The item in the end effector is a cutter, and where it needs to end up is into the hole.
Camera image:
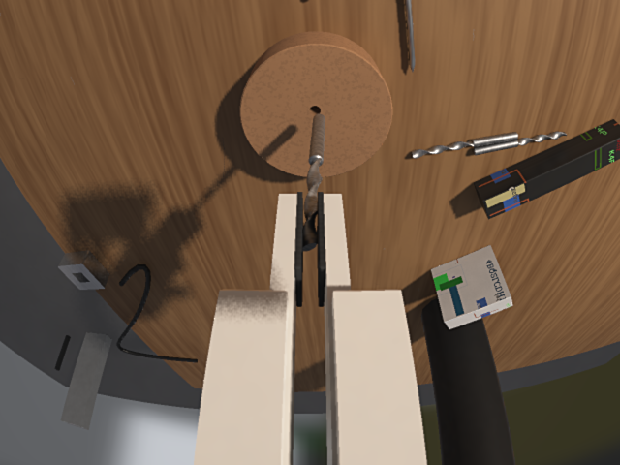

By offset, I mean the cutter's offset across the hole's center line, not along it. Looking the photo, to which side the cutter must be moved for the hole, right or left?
Left
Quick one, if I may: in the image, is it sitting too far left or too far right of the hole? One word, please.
right
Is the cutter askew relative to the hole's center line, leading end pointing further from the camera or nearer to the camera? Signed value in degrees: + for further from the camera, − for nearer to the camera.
-1.7
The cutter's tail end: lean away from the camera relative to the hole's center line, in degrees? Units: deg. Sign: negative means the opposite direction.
1.7
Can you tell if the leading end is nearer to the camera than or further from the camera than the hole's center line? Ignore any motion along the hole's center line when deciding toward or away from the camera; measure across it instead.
Nearer
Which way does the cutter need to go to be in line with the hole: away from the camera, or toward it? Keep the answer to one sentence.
It needs to go away from the camera.
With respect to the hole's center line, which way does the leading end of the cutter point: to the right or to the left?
Right
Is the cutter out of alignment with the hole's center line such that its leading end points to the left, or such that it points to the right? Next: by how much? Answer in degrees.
3.3° right
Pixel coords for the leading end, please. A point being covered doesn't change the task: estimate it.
[319, 118]
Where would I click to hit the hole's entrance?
[314, 110]
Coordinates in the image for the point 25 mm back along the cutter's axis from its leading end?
[317, 146]
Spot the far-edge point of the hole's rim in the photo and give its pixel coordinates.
[315, 115]
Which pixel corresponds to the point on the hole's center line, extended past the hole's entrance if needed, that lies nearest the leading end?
[315, 124]
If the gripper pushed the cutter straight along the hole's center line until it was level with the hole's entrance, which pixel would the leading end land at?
[318, 104]
